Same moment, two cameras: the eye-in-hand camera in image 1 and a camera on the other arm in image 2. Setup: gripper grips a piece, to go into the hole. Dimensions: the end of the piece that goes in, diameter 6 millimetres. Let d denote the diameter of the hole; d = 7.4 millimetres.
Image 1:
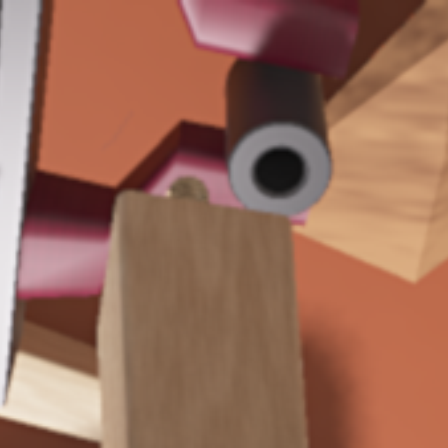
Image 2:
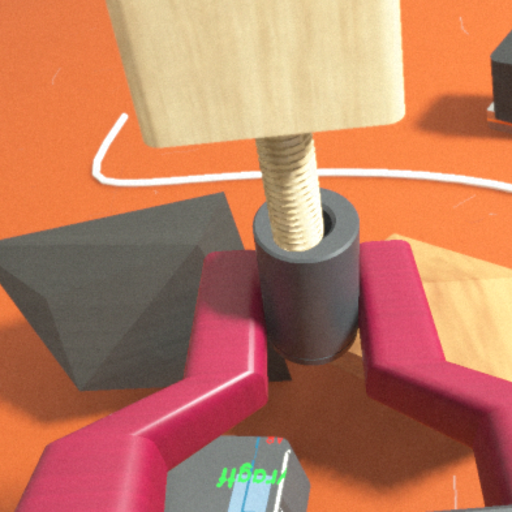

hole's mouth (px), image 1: x=280, y=172
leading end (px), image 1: x=187, y=194
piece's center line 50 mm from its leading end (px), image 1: x=199, y=411
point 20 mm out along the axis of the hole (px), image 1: x=286, y=249
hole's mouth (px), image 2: x=305, y=220
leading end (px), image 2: x=298, y=234
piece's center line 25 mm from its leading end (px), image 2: x=269, y=41
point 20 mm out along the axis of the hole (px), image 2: x=298, y=105
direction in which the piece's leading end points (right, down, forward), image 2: [0.08, 0.73, 0.68]
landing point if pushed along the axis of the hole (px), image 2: x=303, y=298
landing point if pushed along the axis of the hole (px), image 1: x=187, y=150
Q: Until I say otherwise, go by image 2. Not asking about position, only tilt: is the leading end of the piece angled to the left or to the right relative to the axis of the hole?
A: right
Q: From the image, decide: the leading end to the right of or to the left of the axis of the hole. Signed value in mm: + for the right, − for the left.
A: -1.1
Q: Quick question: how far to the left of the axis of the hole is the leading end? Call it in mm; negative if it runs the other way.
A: 1.1
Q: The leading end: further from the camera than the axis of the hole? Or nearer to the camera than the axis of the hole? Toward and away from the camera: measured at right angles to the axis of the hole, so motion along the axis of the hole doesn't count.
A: nearer
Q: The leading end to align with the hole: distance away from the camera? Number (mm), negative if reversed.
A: 13.8
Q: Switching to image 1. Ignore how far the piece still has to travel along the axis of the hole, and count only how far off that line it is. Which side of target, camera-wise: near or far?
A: Near.
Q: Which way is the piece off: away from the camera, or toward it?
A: toward
